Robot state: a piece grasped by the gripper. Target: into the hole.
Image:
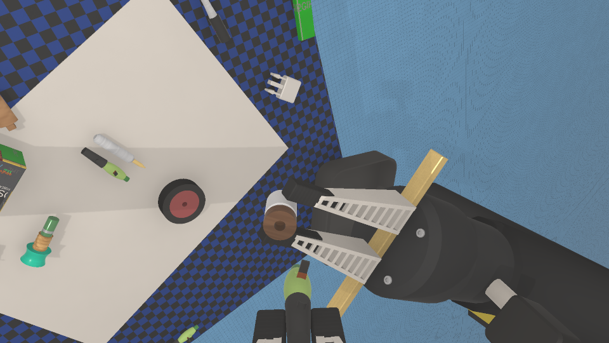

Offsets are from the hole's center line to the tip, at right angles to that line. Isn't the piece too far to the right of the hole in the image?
Yes

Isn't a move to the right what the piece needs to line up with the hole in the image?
No

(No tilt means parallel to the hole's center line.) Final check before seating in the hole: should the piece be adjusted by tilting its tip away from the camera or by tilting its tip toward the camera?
It should be adjusted by tilting its tip 12° toward the camera.

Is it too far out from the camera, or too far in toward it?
Too far out from the camera, 5.5 mm.

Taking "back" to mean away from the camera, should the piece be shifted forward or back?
forward

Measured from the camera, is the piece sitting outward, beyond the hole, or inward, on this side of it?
Outward
